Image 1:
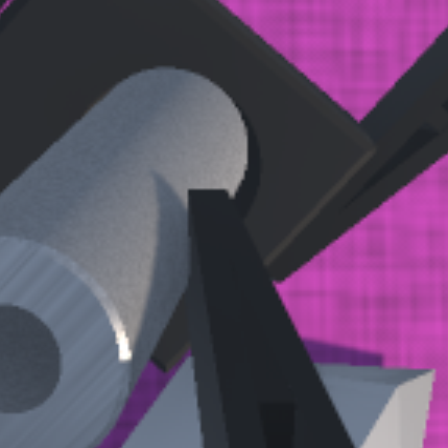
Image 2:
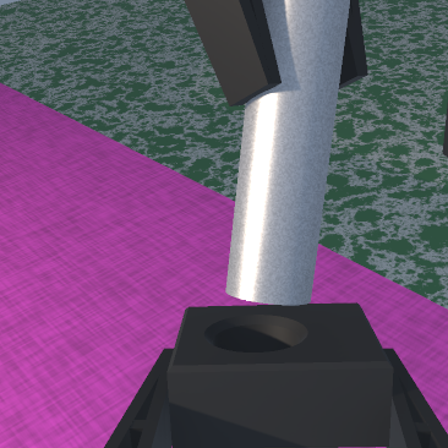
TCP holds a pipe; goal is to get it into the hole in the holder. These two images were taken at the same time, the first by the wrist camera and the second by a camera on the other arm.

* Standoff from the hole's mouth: 10.0 mm
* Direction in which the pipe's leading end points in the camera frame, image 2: [-0.11, 0.98, 0.18]
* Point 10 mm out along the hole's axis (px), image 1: [166, 184]
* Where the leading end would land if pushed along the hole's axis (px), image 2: [268, 337]
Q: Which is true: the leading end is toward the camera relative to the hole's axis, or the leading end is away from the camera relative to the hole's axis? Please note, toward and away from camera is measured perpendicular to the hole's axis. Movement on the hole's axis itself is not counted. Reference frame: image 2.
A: Toward
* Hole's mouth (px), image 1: [164, 165]
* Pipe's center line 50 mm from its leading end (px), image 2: [296, 60]
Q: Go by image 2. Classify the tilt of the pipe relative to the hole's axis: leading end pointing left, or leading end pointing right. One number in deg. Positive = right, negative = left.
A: -7.7
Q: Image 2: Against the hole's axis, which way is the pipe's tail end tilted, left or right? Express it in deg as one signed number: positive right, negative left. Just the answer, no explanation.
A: 7.7
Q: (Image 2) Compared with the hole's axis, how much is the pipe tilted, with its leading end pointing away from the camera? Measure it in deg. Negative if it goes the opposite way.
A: -7.7
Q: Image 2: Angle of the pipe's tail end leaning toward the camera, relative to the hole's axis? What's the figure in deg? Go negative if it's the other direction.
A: -7.7
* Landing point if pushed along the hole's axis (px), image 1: [166, 129]
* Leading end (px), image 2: [268, 295]
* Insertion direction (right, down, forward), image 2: [0.04, 0.95, 0.30]
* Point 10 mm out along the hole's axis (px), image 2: [254, 291]
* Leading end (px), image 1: [168, 146]
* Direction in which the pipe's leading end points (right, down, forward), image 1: [0.30, -0.15, 0.94]
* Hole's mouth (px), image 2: [255, 332]
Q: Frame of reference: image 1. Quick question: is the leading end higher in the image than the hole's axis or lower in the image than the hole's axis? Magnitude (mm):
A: Higher, 4.7 mm
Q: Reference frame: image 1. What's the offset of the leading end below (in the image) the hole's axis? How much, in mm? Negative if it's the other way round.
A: -4.7
